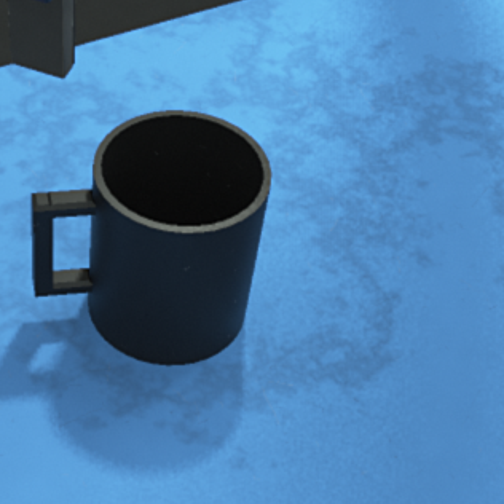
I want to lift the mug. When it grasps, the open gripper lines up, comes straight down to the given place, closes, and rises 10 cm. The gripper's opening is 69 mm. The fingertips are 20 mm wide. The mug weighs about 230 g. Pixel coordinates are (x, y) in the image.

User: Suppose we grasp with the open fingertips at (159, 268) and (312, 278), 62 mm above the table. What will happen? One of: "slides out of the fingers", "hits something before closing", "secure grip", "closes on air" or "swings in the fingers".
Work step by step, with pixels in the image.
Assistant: Way in: a finger hits the mug at (162, 229).
Answer: hits something before closing
